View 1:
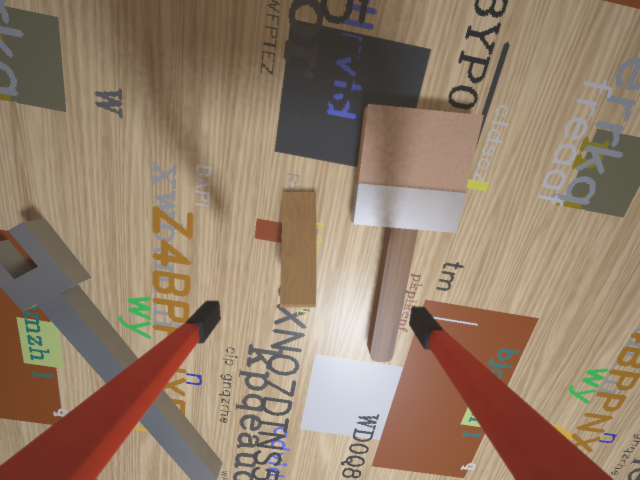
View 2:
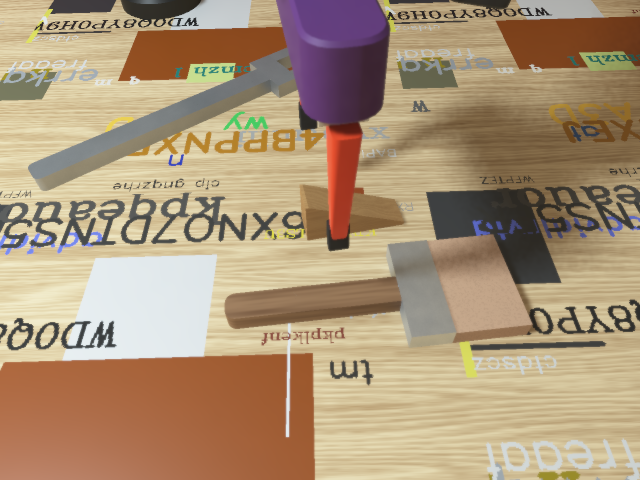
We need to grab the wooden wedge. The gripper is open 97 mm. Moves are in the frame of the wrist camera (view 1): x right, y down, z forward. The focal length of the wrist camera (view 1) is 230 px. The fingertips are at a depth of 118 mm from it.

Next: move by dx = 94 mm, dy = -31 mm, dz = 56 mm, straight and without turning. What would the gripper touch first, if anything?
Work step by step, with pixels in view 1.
Path of the gripper's tip: (315, 312) to (441, 247)
Height above the table: 56 mm to -6 mm
After 55 mm, a finger hits the wooden wedge at (309, 280).
Answer: The wooden wedge

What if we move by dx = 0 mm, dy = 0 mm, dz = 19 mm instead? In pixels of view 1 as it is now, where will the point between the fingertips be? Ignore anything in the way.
(316, 302)

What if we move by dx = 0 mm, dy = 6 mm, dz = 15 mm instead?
(316, 314)
